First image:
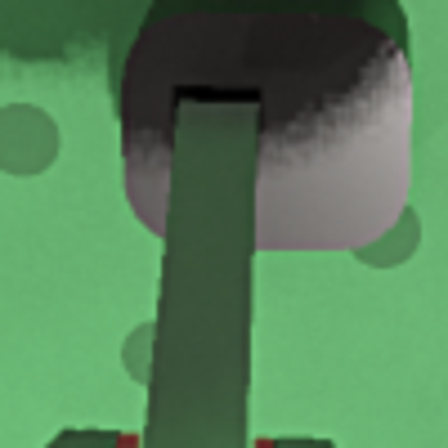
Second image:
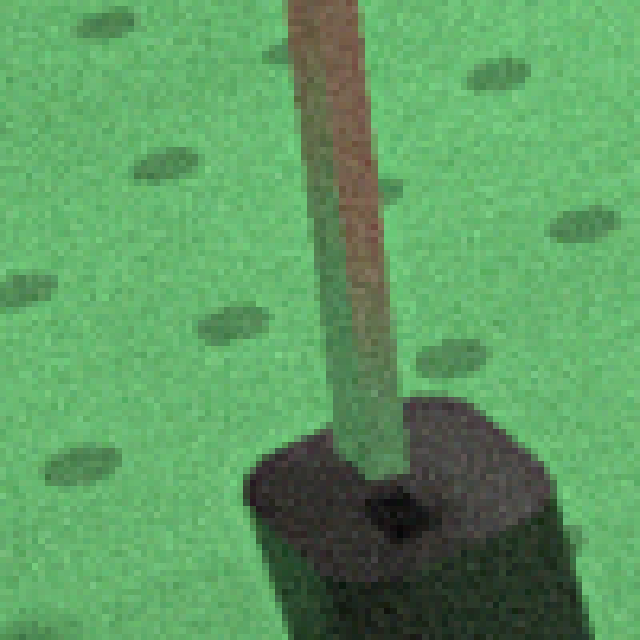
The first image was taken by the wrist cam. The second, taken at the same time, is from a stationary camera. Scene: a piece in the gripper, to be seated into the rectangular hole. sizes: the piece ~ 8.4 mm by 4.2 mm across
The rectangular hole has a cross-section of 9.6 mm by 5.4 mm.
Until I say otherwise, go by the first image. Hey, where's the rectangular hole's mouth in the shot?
(217, 110)

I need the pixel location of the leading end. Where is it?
(218, 120)

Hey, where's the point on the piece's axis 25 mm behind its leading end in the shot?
(210, 235)

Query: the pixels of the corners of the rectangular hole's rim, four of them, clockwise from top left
(173, 85), (262, 87), (261, 135), (173, 133)

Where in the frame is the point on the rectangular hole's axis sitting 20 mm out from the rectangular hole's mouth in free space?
(203, 163)

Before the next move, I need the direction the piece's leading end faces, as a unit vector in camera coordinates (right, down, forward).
[-0.04, -0.42, 0.91]

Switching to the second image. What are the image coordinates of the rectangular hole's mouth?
(398, 515)

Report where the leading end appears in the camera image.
(372, 459)

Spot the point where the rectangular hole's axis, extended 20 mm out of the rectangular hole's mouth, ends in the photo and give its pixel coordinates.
(348, 347)

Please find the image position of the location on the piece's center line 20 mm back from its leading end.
(351, 274)

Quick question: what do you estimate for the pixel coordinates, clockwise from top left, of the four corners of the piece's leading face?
(335, 449), (374, 440), (409, 470), (370, 480)

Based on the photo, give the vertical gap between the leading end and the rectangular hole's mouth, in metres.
0.007

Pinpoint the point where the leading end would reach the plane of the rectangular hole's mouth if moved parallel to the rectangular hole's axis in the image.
(389, 515)

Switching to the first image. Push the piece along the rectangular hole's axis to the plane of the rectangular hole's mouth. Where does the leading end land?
(223, 103)

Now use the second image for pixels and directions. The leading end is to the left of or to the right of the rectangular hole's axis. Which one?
Left

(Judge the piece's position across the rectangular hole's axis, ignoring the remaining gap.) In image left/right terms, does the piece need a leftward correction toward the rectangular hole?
No

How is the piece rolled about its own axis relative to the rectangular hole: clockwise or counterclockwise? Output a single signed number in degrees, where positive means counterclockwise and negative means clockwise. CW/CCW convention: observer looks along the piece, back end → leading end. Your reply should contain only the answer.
-1.4

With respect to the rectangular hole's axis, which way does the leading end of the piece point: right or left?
Left

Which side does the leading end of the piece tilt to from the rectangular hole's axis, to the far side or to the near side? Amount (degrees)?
5.6° to the near side

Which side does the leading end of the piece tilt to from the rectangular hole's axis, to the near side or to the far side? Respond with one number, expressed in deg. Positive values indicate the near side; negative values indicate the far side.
5.6

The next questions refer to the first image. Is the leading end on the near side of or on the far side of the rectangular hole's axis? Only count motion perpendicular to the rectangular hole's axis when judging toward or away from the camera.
Near side

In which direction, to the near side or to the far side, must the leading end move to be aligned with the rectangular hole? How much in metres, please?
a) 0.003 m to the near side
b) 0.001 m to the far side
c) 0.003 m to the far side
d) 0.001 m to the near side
b
